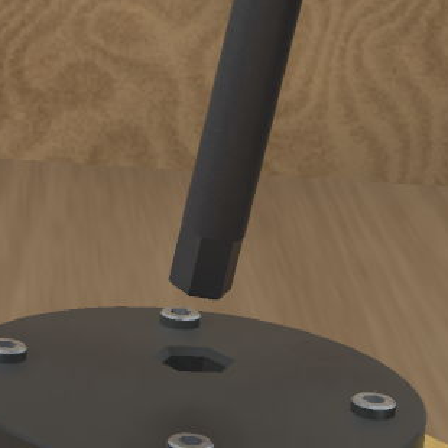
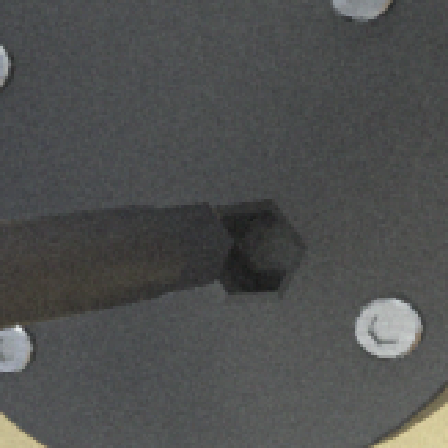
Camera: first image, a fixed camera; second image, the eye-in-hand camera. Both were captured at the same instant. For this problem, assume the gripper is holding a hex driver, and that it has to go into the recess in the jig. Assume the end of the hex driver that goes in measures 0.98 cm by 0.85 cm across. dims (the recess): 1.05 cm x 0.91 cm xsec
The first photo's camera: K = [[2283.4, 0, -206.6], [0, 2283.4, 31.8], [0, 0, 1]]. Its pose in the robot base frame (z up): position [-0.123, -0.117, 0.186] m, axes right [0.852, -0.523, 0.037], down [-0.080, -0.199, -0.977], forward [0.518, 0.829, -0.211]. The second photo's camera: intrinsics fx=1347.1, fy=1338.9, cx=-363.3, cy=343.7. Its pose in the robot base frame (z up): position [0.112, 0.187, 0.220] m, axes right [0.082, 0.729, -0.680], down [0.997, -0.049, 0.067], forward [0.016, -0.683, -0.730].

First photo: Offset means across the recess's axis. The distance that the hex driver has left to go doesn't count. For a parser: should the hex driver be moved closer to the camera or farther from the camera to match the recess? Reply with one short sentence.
It should be moved farther from the camera.

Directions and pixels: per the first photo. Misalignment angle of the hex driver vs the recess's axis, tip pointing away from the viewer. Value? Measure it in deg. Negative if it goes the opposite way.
4.1

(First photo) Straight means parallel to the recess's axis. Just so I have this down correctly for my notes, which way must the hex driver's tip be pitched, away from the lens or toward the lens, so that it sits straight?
Toward

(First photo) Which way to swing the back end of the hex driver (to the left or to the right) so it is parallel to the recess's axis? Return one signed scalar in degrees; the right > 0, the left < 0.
-8.2

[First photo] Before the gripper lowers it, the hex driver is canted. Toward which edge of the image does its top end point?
Right
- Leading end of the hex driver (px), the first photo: [198, 288]
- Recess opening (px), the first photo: [193, 359]
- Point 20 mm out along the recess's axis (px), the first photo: [203, 235]
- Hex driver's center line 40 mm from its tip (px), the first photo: [257, 43]
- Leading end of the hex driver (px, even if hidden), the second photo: [191, 244]
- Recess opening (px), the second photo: [245, 253]
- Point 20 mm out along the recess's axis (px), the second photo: [175, 256]
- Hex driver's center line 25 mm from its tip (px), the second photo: [52, 266]
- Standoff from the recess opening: 12 mm
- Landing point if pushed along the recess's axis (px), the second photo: [232, 243]
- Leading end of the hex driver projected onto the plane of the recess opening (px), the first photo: [192, 363]

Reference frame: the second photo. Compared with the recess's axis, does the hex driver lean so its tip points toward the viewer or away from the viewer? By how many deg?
Toward, 8.4 degrees

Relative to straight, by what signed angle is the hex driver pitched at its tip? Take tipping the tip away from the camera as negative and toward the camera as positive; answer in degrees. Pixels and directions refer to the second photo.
+8.4°
